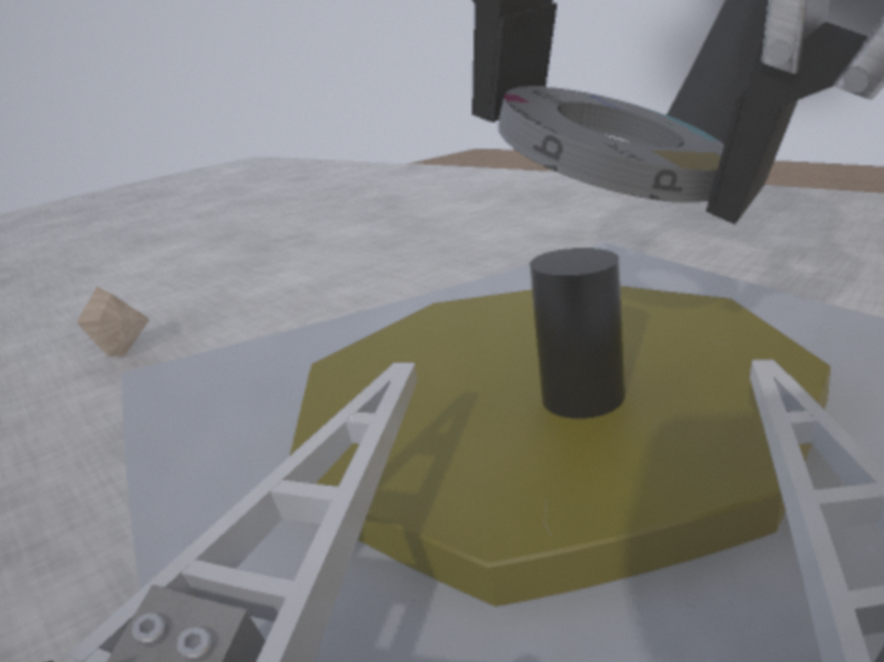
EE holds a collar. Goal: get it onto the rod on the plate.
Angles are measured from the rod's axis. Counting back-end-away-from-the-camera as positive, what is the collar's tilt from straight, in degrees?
-8.4 degrees
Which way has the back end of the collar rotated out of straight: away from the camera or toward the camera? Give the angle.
Toward the camera, 8.4°
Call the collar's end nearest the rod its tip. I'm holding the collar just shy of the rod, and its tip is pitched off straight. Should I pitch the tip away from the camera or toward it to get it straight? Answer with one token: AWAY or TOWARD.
TOWARD
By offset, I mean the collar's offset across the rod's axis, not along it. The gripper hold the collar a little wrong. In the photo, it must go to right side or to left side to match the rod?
Left side
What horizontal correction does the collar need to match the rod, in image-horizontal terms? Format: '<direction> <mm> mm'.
left 10.9 mm
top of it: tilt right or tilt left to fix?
left
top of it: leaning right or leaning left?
right
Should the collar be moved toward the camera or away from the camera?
toward the camera
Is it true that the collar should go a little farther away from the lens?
No
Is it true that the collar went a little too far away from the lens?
Yes
